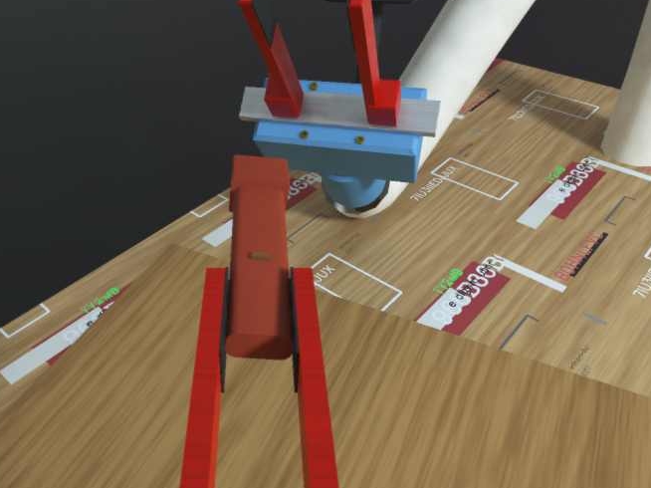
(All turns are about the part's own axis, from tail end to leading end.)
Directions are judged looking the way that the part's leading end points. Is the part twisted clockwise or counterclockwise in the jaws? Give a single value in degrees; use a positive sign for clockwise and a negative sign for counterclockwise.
5
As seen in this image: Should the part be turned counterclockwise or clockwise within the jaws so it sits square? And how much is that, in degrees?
5° counterclockwise
